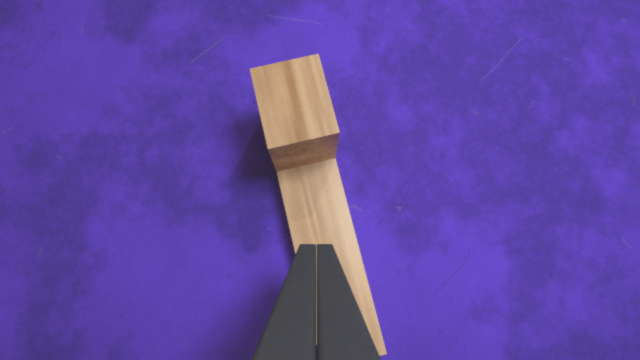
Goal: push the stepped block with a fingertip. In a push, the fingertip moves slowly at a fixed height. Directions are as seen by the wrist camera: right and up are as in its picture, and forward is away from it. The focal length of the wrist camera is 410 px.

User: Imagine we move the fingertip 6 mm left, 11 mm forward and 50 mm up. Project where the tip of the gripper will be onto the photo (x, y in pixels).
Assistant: [301, 135]

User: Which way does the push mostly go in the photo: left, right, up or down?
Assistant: up

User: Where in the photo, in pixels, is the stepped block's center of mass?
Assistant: [308, 173]

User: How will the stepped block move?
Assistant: It slides along with almost no turn.
